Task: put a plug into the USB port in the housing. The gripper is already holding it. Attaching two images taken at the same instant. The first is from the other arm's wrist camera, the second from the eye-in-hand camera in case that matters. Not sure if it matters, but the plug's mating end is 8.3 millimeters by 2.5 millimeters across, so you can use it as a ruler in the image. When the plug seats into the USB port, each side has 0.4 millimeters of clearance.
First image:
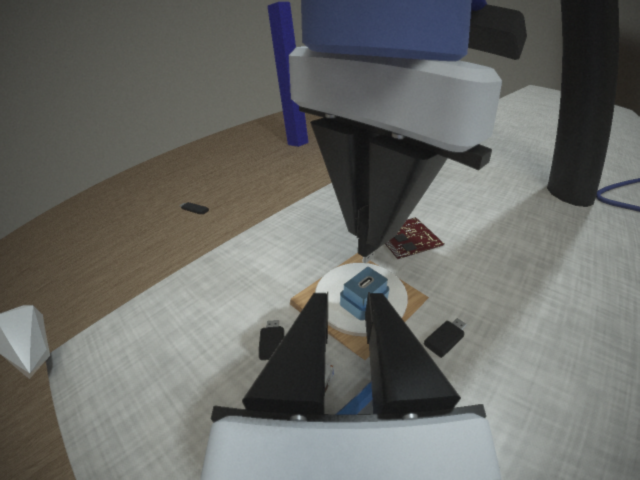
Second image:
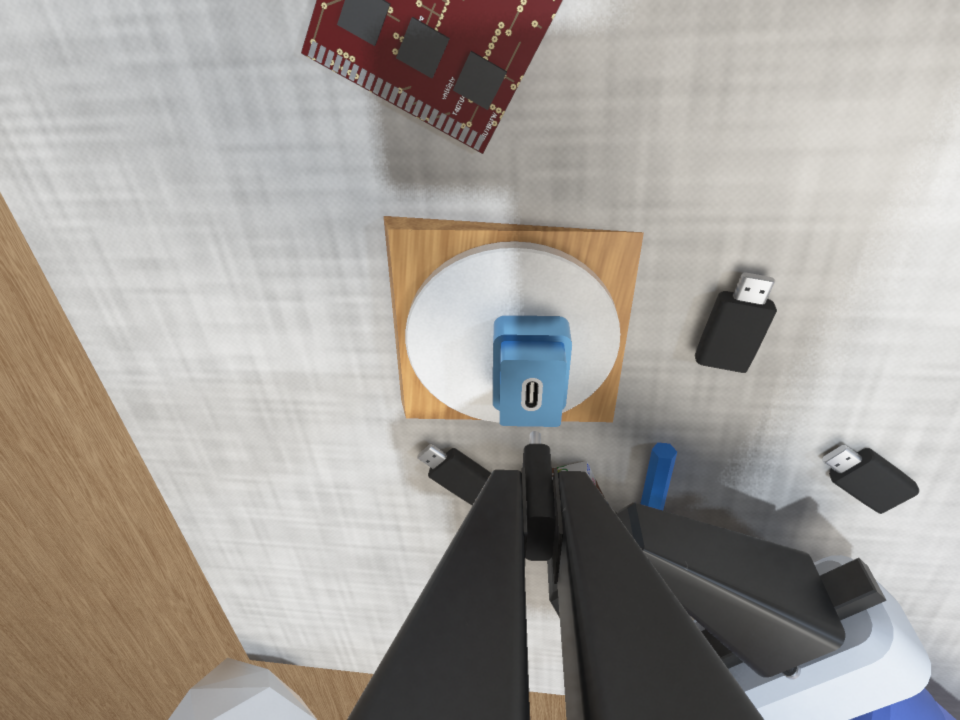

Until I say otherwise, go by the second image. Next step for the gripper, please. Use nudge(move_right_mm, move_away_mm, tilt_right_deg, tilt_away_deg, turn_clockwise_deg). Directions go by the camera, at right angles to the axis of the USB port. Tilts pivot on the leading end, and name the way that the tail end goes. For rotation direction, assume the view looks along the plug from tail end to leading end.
nudge(0.0, 0.0, 0, 0, 0)
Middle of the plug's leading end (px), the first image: (368, 259)
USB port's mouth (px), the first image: (366, 282)
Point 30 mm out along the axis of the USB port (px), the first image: (370, 241)
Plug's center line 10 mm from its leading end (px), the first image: (369, 245)
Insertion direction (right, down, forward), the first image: [0.03, 0.78, 0.62]
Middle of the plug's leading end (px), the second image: (534, 443)
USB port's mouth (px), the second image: (531, 394)
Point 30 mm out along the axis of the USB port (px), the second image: (536, 482)
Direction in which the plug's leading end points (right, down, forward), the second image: [0.03, -0.60, 0.80]
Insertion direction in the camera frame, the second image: [0.03, -0.60, 0.80]
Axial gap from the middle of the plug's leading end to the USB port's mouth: 18 mm
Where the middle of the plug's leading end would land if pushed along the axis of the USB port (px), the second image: (531, 394)
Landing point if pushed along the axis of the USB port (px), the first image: (366, 282)
